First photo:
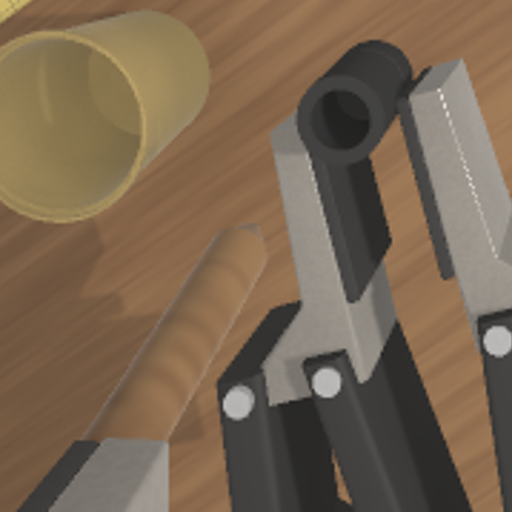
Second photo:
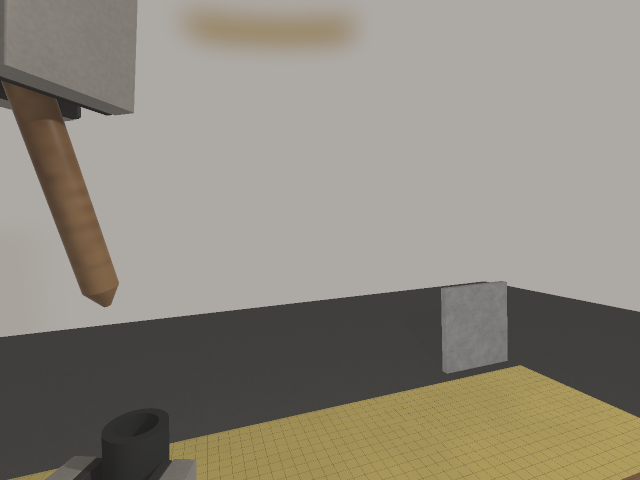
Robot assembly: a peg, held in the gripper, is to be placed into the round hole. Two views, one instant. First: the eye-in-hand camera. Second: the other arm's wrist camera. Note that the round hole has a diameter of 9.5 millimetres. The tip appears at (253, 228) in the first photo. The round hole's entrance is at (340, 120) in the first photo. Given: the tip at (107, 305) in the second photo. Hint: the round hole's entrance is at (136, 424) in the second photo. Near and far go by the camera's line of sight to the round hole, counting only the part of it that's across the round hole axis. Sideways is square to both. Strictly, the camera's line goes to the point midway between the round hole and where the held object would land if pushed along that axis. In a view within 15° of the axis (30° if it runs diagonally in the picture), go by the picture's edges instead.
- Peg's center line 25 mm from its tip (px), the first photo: (150, 398)
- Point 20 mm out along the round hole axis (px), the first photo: (300, 167)
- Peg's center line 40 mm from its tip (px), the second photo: (38, 114)
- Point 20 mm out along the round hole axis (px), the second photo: (135, 340)
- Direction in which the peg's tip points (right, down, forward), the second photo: [0.14, 0.95, 0.28]
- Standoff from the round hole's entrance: 29.0 mm
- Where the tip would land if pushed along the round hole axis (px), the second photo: (110, 432)
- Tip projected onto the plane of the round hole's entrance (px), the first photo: (320, 147)

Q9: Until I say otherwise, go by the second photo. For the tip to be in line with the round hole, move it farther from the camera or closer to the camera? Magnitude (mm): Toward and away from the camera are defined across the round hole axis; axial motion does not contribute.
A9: Farther, 0.5 mm

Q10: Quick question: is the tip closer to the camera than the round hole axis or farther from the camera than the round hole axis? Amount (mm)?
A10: Closer, 0.5 mm

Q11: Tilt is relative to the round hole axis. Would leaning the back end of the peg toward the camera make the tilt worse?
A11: Yes

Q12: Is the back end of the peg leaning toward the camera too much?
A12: Yes

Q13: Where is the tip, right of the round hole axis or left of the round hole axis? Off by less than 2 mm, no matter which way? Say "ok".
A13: Left

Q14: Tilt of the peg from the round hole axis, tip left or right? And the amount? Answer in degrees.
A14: Right, 14°

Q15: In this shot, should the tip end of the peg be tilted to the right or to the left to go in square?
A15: It should be tilted to the left.

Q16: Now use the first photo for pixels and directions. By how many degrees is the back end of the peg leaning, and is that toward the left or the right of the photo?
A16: 4°, toward the left.

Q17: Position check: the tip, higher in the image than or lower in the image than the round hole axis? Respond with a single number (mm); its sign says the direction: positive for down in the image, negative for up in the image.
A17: 4.3
